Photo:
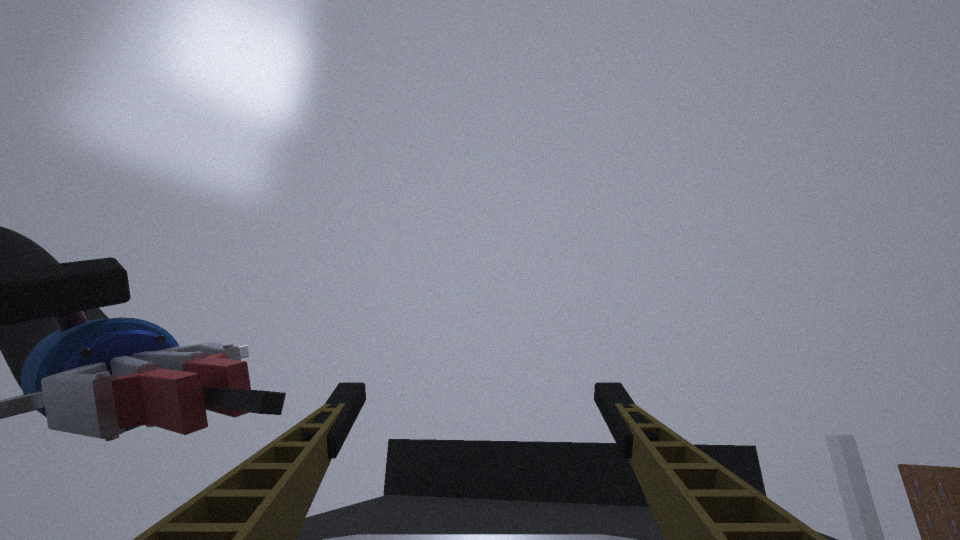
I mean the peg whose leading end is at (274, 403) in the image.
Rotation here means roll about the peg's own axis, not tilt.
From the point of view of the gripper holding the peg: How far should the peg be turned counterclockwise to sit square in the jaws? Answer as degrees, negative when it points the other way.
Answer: -24

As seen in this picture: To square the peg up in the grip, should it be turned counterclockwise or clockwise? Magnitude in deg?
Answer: counterclockwise, 24 deg
